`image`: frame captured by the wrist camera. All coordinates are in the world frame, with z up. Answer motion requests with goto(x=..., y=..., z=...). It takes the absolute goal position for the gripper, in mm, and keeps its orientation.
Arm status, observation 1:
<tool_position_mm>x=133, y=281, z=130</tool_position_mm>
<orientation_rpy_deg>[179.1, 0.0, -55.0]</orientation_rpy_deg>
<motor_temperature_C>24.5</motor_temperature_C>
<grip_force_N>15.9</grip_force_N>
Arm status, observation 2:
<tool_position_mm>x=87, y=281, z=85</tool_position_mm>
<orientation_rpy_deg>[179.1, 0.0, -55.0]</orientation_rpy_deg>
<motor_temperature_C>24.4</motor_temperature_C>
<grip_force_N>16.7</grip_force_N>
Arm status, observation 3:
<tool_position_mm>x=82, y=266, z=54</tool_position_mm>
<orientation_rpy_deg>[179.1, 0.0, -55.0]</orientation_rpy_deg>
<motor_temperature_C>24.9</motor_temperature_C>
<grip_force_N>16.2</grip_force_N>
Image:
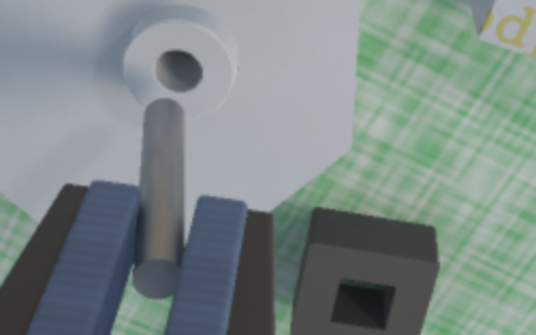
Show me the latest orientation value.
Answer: [179.1, 0.0, -55.0]
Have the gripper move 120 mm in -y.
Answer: goto(x=82, y=146, z=54)
